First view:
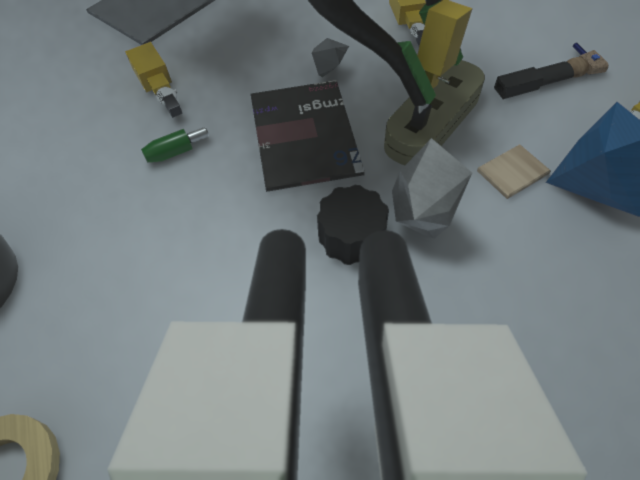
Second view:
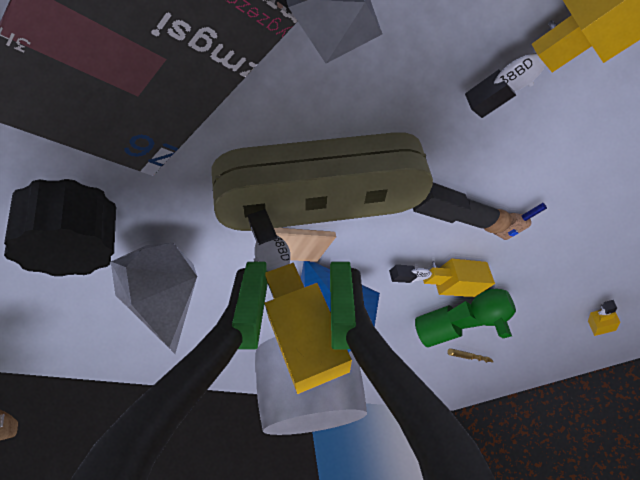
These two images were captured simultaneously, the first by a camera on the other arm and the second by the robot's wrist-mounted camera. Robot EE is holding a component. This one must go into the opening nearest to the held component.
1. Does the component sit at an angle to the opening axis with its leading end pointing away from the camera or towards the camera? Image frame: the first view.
Towards
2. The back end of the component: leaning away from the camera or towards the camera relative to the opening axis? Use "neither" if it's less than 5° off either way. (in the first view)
Away
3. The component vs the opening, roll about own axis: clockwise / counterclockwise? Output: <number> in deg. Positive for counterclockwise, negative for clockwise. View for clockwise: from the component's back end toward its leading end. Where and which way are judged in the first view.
2.1
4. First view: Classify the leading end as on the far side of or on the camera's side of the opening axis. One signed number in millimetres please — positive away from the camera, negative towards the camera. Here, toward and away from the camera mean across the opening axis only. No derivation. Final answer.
0
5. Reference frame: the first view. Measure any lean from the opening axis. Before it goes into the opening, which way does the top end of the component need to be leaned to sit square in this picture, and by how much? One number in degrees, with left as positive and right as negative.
4.8°
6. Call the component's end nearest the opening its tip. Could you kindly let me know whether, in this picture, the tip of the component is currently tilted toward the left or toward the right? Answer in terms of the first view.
The tip is tilted toward the left.
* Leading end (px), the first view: (418, 125)
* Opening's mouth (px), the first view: (413, 126)
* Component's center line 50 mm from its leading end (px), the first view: (446, 23)
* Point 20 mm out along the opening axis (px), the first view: (419, 94)
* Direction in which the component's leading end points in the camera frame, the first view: [-0.09, 0.68, 0.73]
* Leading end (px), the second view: (257, 216)
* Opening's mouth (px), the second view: (254, 210)
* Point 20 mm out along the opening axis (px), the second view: (261, 265)
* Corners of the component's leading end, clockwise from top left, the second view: (246, 214), (265, 208), (267, 218), (249, 225)
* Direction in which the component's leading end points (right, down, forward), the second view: [-0.38, -0.81, 0.45]
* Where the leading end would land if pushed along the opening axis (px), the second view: (256, 213)
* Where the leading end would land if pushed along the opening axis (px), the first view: (417, 127)
